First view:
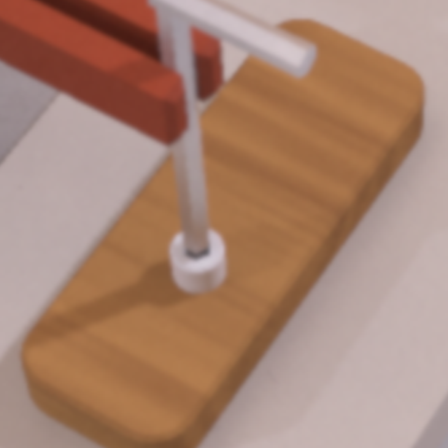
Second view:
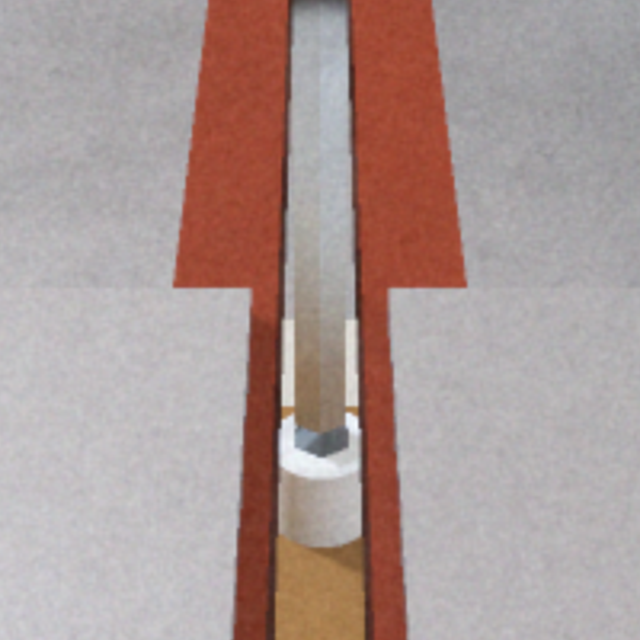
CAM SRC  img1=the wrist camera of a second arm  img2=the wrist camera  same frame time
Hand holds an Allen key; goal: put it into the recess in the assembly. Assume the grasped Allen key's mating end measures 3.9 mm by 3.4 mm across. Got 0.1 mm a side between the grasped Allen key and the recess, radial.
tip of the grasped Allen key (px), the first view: [196, 241]
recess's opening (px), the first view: [196, 248]
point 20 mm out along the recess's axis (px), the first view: [187, 162]
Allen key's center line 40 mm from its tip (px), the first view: [177, 57]
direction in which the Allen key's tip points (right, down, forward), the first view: [0.01, 0.54, 0.84]
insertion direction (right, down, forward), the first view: [0.01, 0.54, 0.84]
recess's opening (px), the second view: [321, 437]
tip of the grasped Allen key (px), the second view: [320, 417]
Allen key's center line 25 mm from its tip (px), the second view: [320, 80]
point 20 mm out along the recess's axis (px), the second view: [321, 172]
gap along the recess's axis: 1.5 mm
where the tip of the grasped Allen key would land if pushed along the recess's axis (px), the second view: [320, 437]
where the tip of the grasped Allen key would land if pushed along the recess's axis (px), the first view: [197, 247]
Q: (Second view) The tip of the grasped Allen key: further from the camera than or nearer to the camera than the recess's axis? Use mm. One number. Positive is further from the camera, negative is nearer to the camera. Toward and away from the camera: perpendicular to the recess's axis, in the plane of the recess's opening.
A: 0.0
